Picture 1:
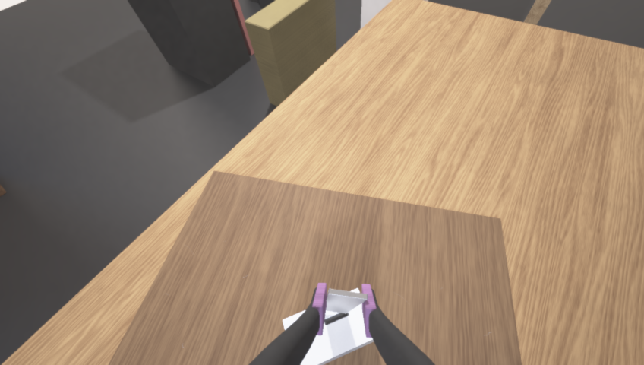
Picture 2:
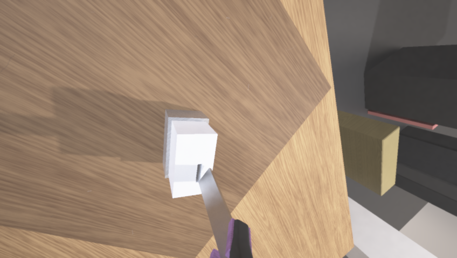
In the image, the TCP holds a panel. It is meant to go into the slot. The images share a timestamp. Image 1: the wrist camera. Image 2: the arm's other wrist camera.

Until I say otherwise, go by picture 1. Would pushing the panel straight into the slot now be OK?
No. Swing the panel's rear end 6 degrees to the left, pivoting on its tip. Twist it 28 degrees anticlockwise, as seen from its rear end. Move the panel 1 mm to the right and 5 mm toward the bottom of the picture. Then slide it straight in.
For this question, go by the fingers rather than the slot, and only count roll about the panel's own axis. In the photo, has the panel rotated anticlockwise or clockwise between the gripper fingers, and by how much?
It has rotated 5° clockwise between the fingers.
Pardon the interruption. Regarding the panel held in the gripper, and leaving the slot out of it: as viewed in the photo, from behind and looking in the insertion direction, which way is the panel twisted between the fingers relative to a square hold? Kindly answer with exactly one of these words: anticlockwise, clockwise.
clockwise
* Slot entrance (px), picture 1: (336, 317)
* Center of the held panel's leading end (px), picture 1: (334, 310)
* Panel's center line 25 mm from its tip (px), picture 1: (336, 307)
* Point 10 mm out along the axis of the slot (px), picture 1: (336, 316)
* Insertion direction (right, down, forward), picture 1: [0.06, 0.53, 0.85]
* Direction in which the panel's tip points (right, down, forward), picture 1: [-0.04, 0.53, 0.85]
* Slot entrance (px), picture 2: (198, 173)
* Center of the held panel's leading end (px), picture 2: (204, 175)
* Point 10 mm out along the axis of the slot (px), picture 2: (201, 179)
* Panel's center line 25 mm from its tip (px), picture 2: (211, 193)
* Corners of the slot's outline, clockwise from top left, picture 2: (197, 164), (202, 164), (199, 182), (195, 182)
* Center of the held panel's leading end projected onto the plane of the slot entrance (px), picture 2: (203, 173)
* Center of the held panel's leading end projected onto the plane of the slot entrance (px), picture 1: (334, 310)
